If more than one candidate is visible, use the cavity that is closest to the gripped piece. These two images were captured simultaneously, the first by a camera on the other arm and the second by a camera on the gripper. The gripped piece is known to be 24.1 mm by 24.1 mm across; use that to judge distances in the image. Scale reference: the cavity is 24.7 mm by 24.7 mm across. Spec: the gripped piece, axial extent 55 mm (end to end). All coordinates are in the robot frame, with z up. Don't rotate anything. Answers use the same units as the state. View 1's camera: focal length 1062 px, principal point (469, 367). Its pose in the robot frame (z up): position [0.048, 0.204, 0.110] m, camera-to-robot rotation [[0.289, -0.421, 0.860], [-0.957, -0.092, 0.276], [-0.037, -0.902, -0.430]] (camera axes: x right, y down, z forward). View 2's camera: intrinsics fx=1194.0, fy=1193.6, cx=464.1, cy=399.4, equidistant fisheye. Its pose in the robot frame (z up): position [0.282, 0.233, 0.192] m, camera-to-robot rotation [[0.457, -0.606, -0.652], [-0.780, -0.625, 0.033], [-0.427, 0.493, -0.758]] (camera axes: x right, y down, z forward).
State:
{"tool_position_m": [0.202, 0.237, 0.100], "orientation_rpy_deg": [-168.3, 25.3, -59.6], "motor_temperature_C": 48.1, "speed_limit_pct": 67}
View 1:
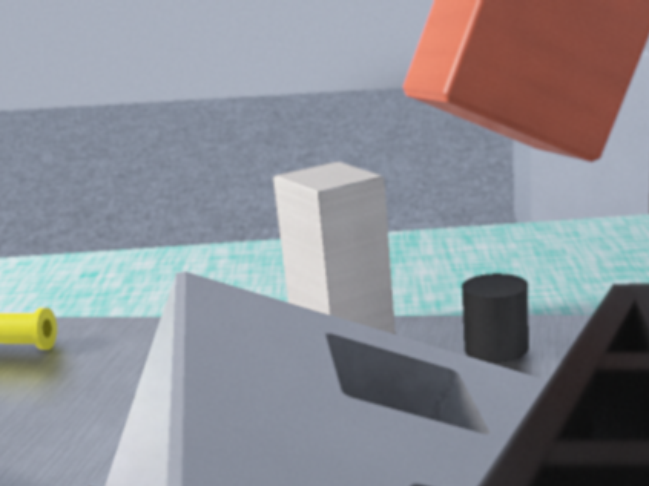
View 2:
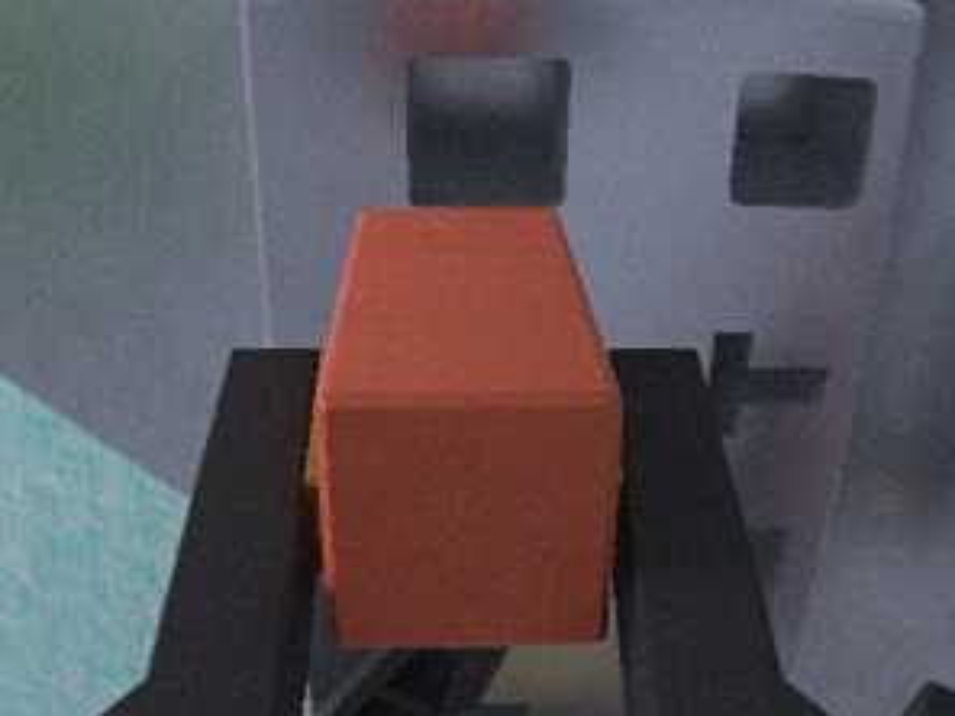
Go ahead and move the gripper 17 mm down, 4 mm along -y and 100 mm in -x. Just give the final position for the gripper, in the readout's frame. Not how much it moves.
[0.102, 0.233, 0.083]

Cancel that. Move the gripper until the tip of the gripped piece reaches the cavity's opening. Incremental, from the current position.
[-0.002, 0.016, -0.041]
